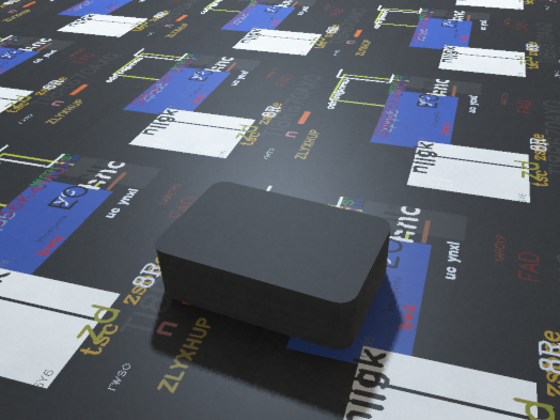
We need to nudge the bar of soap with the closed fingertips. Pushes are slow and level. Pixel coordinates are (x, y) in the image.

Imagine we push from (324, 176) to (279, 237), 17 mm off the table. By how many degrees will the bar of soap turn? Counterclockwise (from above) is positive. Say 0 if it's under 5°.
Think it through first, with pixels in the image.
In the image, it goes mostly down.
The center of mass is at (276, 257). Projected to the push's height, it's at (275, 246).
The push's line passes through the center of mass.
Pushing down, through the center of mass, slides it with almost no turn.
Answer: 0
